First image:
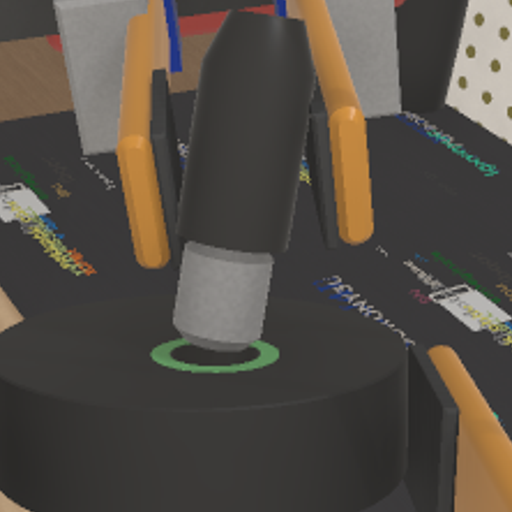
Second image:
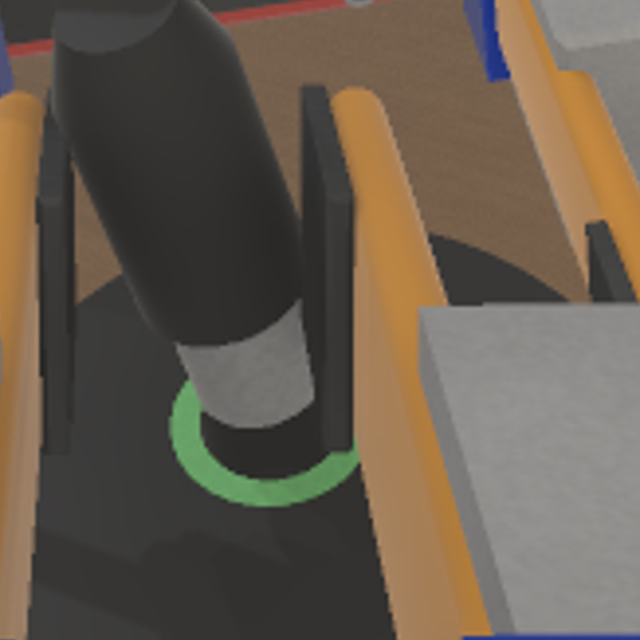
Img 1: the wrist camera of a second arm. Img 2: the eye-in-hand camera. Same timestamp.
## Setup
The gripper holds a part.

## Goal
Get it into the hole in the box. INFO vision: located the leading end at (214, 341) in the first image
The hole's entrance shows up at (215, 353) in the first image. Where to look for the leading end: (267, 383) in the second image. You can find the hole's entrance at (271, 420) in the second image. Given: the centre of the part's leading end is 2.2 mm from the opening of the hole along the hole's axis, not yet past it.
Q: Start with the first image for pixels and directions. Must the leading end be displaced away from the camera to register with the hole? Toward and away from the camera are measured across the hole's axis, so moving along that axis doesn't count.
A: yes
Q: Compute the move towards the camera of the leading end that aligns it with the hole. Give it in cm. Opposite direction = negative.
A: -0.21
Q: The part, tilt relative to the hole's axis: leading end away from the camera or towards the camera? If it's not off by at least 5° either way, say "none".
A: none
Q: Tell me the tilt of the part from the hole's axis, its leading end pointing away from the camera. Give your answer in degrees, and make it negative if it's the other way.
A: 0
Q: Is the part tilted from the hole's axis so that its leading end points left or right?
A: left
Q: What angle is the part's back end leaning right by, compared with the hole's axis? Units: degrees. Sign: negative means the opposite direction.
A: 10
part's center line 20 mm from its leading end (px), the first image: (238, 194)
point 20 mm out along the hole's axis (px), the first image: (213, 207)
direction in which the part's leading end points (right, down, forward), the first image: [-0.15, 0.98, 0.13]
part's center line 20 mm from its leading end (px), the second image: (202, 224)
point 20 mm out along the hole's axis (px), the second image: (248, 256)
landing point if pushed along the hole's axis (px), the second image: (269, 400)
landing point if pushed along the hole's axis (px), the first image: (214, 357)
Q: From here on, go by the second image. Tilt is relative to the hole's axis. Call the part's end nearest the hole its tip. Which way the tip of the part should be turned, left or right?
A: It should be turned to the left.
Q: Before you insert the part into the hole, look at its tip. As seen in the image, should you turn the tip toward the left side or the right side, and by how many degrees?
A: The left side, 10 degrees
